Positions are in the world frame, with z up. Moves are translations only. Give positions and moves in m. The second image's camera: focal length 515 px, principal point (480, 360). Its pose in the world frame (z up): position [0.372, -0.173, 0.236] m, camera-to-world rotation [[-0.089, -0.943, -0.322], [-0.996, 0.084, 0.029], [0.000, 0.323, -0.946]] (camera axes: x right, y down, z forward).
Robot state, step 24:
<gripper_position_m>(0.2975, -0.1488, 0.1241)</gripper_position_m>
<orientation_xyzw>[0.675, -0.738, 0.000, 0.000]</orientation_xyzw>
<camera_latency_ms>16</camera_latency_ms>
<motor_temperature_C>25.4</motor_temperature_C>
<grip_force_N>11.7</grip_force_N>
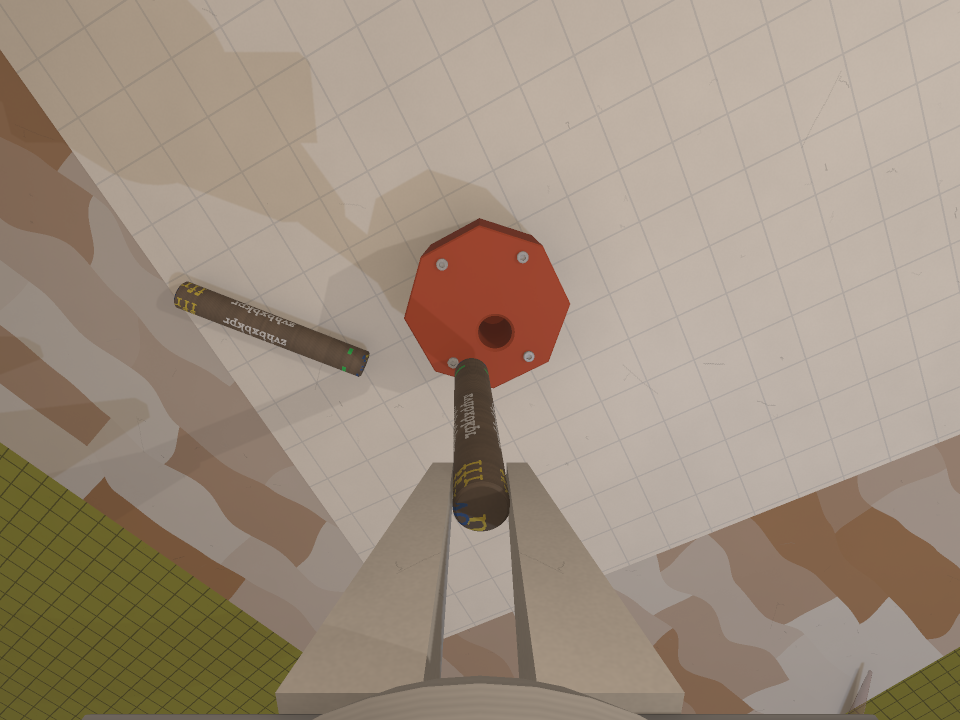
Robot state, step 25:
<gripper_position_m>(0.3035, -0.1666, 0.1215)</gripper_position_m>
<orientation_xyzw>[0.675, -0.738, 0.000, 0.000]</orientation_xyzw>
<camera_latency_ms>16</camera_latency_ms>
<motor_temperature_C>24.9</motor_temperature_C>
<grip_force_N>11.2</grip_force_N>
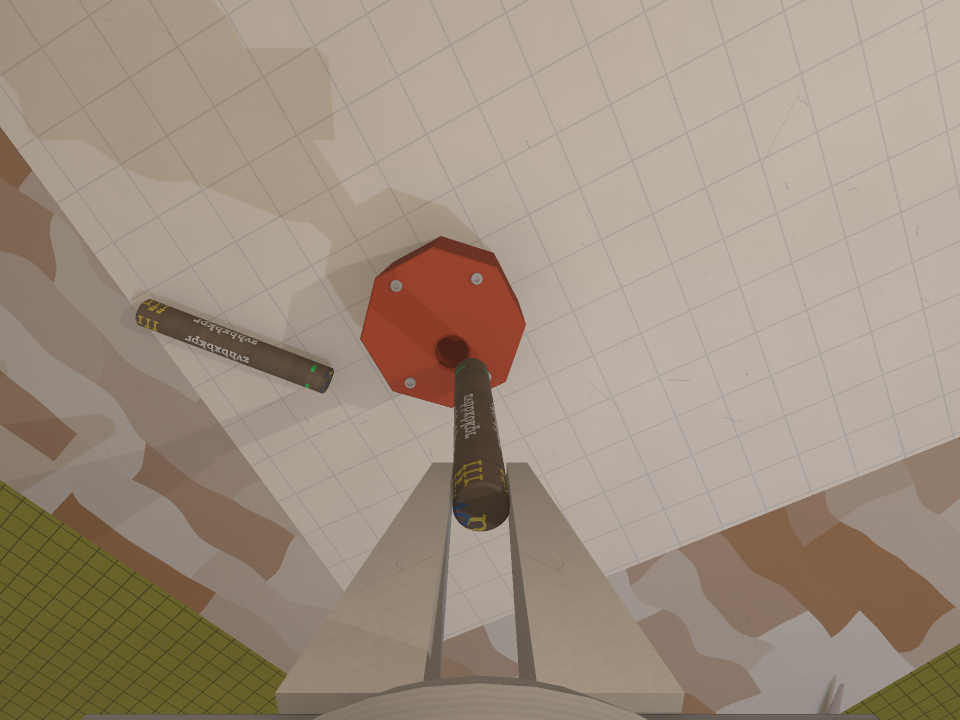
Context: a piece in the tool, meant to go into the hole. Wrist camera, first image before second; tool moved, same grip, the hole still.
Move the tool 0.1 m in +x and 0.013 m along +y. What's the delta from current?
(0.1000, 0.0130, 0.0000)
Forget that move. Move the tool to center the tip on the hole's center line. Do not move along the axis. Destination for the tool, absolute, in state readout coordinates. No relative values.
(0.3101, -0.1592, 0.1215)
